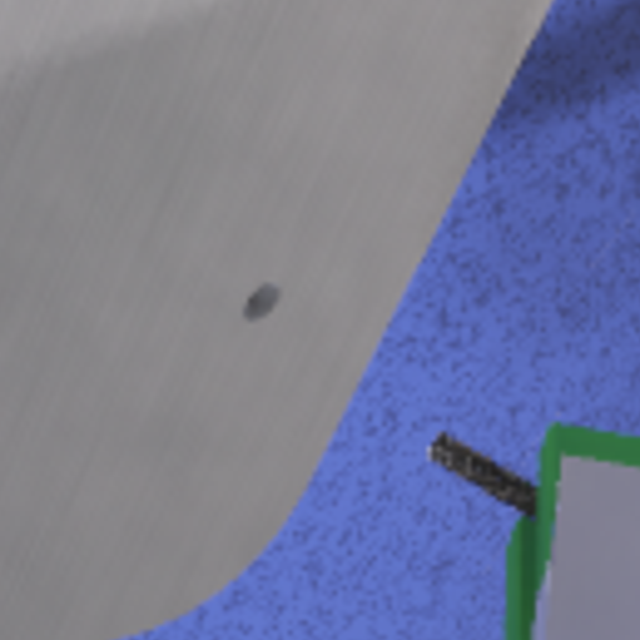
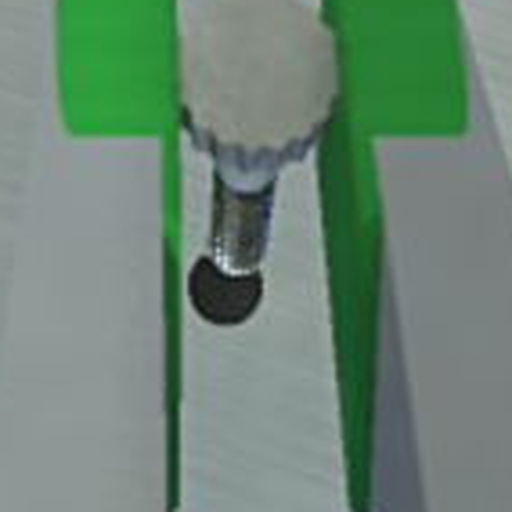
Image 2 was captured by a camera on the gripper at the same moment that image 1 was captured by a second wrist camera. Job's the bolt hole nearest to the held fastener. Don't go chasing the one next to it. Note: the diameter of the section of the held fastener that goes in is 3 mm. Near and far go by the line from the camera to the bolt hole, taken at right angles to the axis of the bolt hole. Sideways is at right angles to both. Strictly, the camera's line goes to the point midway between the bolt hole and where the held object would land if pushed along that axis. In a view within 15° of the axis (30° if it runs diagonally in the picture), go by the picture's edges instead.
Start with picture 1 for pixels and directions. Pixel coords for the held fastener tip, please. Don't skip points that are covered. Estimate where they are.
(436, 444)

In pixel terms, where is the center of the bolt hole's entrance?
(262, 302)

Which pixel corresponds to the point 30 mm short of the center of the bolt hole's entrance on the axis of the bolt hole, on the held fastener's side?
(485, 498)

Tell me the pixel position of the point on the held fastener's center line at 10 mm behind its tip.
(531, 500)

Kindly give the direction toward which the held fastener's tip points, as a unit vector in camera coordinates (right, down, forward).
[-0.86, -0.47, 0.22]

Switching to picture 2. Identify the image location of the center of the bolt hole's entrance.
(225, 285)

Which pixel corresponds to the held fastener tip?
(237, 245)

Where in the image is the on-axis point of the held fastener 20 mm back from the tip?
(252, 103)

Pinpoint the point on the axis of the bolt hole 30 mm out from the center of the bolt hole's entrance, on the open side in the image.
(243, 255)

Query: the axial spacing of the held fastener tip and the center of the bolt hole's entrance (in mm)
22.8 mm

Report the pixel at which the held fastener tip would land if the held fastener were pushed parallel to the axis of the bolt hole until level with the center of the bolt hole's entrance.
(224, 269)

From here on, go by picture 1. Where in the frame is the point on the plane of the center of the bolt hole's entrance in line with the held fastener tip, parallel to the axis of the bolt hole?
(269, 298)

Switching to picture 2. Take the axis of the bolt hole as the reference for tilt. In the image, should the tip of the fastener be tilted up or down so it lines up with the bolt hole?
up

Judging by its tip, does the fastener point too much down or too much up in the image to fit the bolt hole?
down

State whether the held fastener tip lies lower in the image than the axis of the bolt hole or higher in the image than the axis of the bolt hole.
higher

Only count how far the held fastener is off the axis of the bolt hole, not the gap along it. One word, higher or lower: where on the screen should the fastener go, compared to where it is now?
lower
